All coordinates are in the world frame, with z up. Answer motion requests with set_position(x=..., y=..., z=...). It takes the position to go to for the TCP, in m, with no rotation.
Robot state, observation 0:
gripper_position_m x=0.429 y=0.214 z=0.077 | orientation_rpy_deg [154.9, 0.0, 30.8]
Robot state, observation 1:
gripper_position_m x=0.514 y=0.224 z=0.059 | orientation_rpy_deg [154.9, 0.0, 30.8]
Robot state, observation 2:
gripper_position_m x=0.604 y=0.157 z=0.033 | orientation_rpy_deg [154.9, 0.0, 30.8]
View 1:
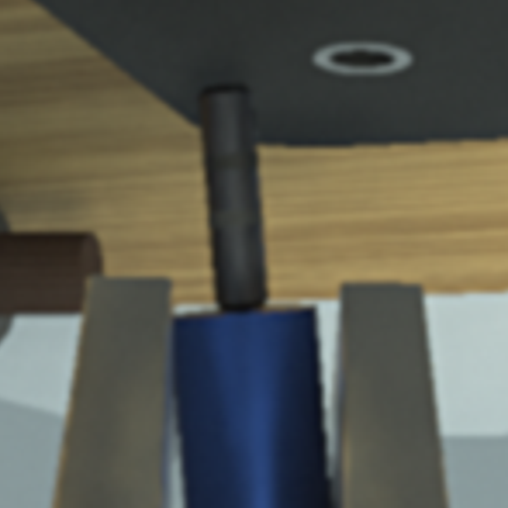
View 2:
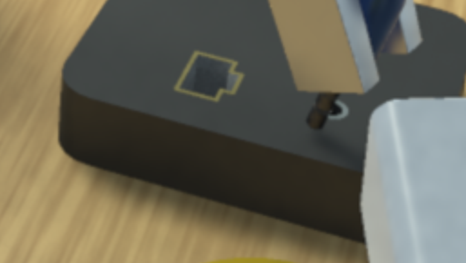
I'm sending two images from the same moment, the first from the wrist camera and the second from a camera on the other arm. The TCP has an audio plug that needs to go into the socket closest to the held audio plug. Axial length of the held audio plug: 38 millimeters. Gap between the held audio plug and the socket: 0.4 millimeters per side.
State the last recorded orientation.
[154.9, 0.0, 30.8]
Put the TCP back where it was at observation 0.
set_position(x=0.429, y=0.214, z=0.077)
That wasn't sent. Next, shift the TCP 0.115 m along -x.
set_position(x=0.489, y=0.157, z=0.033)
